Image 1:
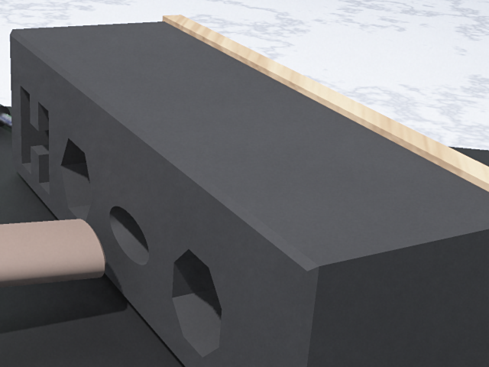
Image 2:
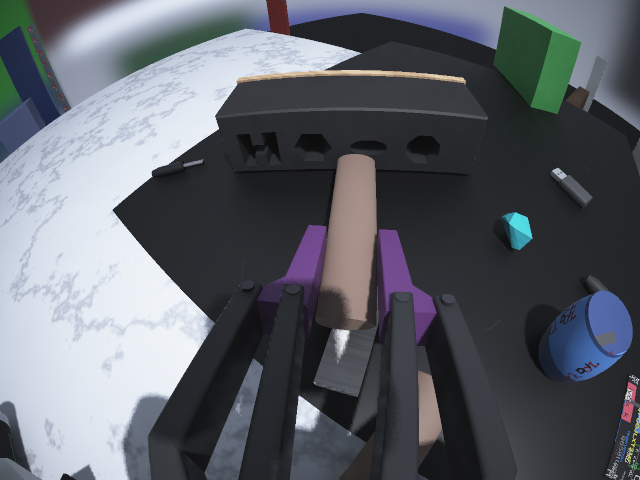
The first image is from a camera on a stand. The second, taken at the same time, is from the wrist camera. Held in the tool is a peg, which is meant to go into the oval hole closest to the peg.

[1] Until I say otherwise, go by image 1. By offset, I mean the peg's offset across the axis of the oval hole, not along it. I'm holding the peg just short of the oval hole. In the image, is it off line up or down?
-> down

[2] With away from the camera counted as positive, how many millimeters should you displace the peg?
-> -10 mm

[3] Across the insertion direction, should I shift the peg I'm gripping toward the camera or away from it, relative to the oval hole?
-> I should shift it toward the camera.

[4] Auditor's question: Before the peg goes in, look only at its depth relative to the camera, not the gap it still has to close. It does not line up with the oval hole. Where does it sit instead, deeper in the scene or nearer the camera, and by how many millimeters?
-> Deeper in the scene, 10 mm

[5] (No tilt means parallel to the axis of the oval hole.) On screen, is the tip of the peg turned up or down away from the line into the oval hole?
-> down

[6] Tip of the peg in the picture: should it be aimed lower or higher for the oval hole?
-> higher

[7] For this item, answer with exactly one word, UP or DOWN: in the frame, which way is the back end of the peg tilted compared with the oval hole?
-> UP
